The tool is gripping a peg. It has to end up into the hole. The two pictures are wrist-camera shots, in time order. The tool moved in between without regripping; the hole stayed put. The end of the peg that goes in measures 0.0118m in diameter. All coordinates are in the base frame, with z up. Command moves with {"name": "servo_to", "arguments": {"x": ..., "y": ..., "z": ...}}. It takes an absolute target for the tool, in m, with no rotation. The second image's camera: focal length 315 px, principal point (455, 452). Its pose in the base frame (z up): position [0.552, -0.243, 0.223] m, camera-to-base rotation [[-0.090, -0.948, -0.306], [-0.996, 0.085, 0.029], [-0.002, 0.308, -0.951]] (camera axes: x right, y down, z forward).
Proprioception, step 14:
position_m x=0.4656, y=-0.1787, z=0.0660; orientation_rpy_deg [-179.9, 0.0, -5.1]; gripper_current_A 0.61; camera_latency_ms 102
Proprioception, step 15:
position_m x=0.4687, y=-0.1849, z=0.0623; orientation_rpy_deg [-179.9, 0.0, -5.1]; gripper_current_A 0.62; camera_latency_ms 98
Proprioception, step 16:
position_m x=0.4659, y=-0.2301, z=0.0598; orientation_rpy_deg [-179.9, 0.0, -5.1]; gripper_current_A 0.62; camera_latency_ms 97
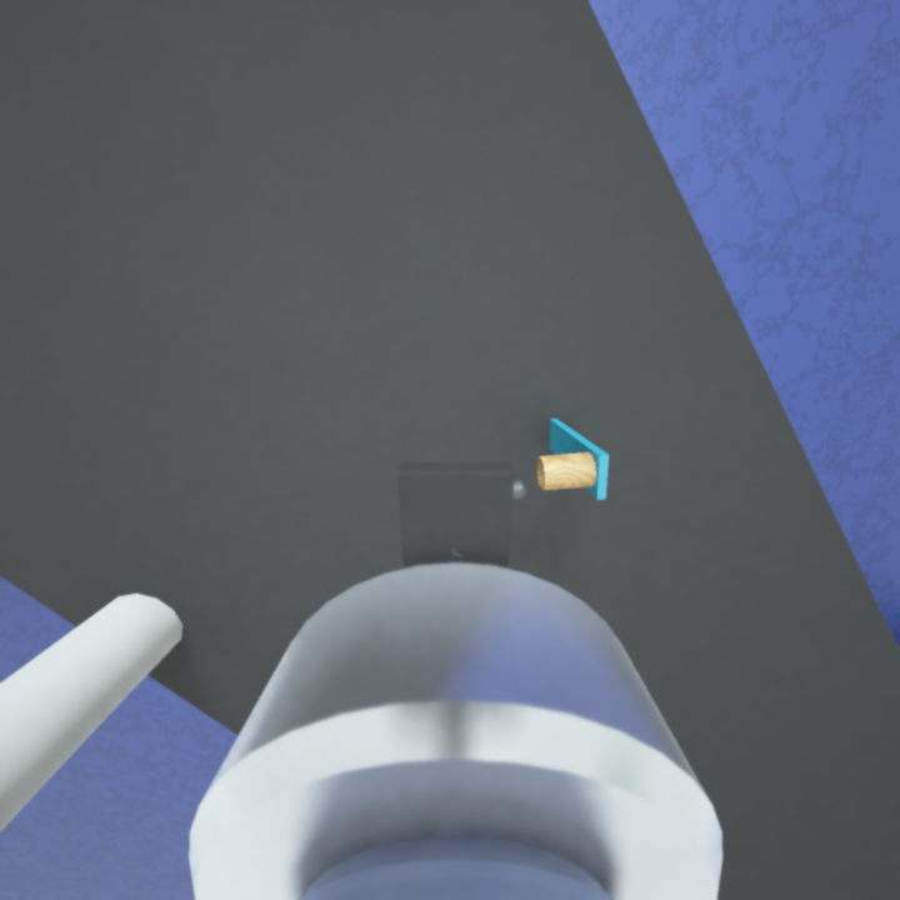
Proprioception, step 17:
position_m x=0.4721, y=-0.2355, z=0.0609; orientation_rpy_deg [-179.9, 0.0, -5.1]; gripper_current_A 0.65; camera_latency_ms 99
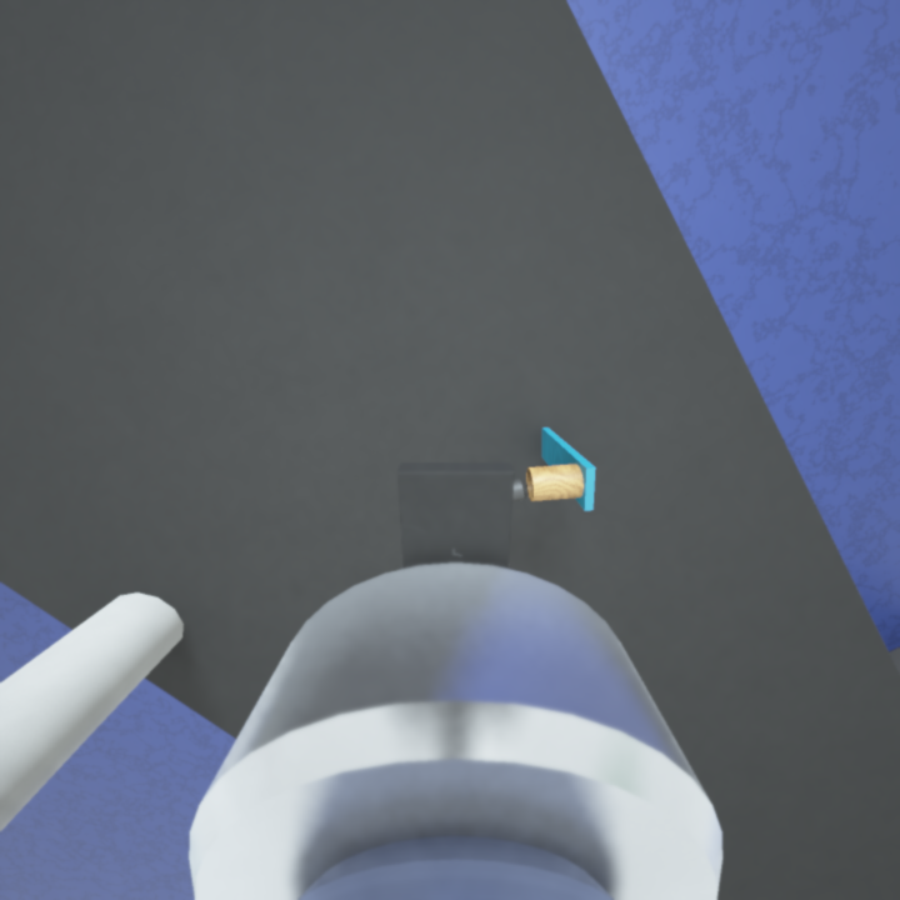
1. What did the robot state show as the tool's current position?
x=0.4721, y=-0.2355, z=0.0609
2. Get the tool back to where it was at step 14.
{"name": "servo_to", "arguments": {"x": 0.4656, "y": -0.1787, "z": 0.0660}}
